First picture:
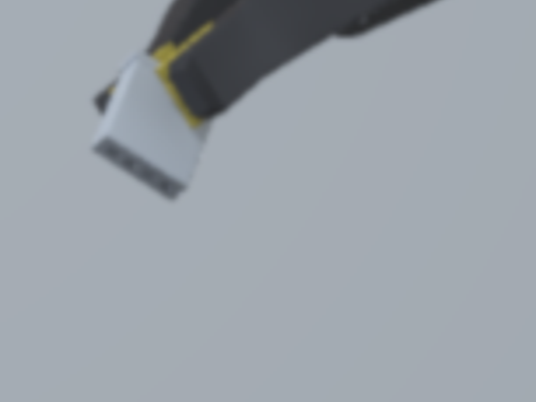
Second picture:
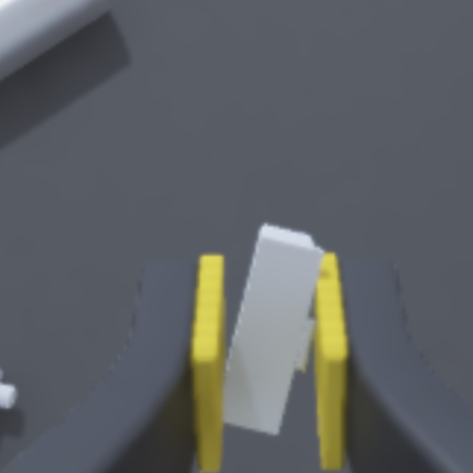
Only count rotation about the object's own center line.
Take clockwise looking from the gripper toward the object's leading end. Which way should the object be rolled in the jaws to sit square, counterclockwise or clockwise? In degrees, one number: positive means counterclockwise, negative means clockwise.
+15
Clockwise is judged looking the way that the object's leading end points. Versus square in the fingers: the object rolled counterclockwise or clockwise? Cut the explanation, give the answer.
Clockwise
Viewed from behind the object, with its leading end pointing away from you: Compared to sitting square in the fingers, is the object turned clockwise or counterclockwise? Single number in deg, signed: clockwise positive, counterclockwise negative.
+15
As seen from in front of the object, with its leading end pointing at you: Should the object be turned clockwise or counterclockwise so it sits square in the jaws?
Clockwise
